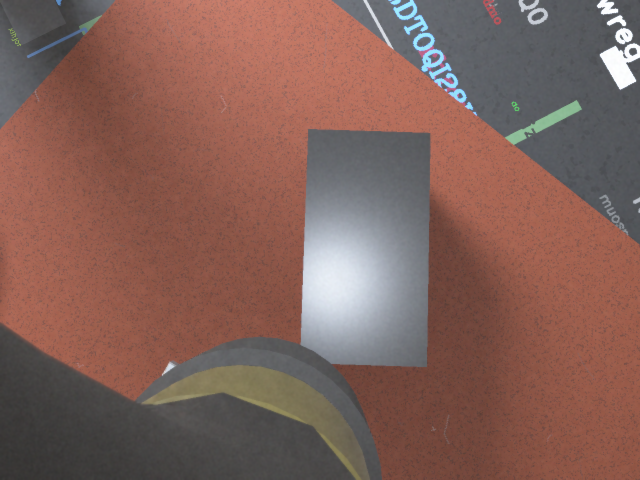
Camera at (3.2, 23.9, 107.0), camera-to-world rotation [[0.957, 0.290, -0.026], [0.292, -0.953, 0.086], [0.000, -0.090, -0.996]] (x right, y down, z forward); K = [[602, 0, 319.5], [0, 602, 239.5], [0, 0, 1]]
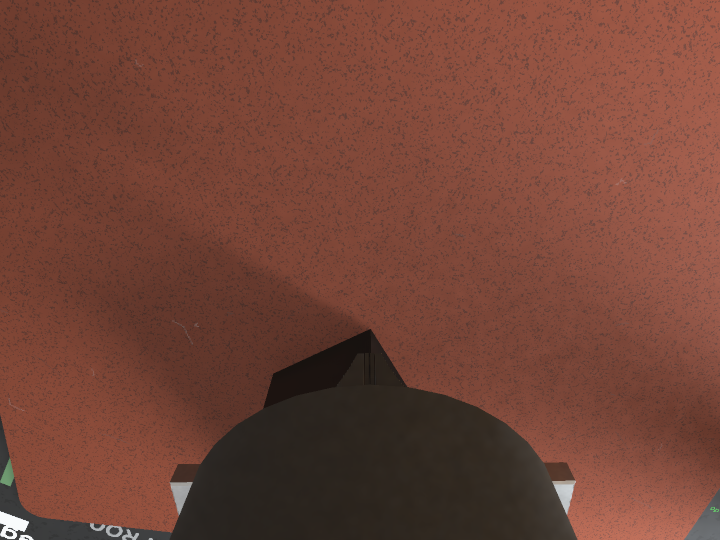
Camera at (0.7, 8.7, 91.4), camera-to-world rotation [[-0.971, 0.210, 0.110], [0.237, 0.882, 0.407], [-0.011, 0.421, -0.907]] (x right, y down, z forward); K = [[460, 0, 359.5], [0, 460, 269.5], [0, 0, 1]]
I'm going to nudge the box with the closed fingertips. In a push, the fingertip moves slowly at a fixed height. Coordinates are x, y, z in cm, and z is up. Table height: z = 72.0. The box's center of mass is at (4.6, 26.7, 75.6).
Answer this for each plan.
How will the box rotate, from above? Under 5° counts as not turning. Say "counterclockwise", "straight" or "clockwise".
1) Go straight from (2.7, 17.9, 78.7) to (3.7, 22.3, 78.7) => straight
